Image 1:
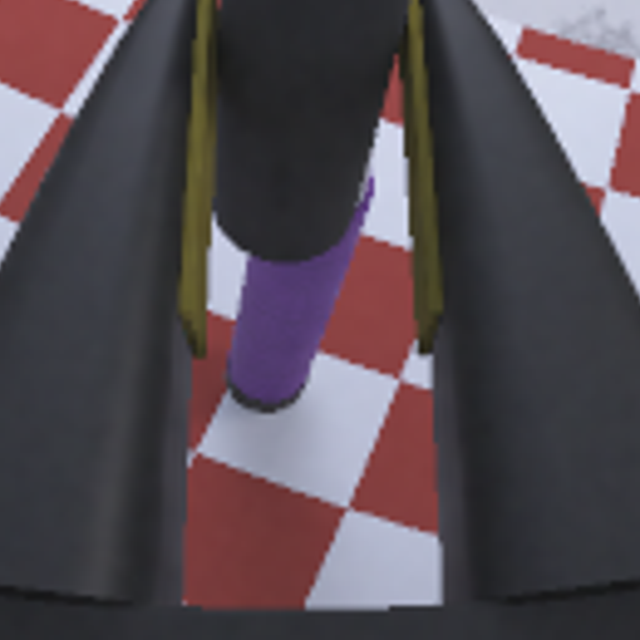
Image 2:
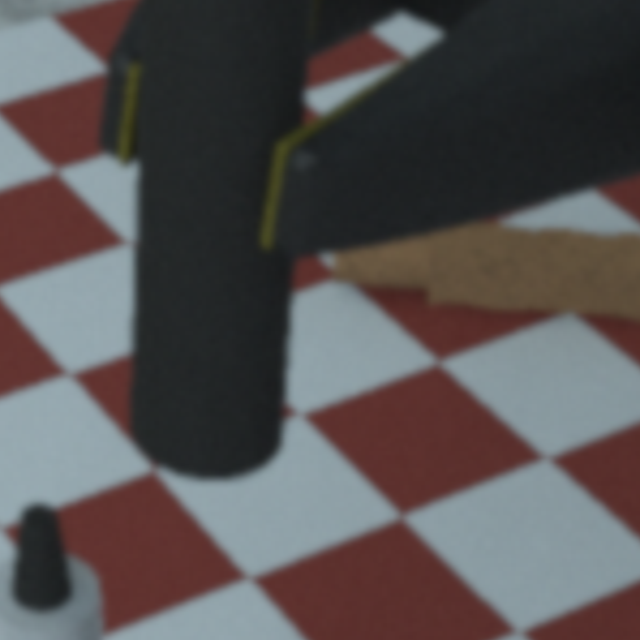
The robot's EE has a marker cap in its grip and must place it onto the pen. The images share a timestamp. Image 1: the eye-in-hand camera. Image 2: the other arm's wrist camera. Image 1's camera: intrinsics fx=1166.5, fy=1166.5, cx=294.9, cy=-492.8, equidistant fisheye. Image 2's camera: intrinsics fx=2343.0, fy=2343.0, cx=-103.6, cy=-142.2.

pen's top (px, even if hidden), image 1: (342, 90)
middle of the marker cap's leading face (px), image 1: (282, 201)
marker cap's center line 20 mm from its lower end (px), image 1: (297, 107)
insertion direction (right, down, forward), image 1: [-0.10, 0.87, 0.48]
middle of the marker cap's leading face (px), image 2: (205, 431)
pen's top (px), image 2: (39, 516)
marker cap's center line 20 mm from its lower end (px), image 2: (214, 258)
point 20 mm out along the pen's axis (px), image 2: (32, 342)
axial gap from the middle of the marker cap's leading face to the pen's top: 3.0 mm
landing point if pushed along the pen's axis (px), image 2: (206, 456)
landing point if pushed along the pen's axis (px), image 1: (280, 213)

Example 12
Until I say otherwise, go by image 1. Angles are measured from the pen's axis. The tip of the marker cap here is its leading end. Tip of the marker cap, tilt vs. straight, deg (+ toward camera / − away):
-2°

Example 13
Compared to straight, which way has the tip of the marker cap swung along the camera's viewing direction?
Away from the camera

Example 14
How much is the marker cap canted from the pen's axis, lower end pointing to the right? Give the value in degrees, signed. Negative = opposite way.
1

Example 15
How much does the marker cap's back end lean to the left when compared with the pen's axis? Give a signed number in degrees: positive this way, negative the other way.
1

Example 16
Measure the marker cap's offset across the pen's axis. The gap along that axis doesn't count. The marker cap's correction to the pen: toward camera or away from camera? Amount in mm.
Away from camera, 17.6 mm.

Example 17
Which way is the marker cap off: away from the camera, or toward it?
toward

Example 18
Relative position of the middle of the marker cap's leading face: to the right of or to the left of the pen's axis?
left

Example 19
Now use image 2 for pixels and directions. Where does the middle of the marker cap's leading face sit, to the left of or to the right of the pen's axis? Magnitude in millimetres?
15.9 mm right
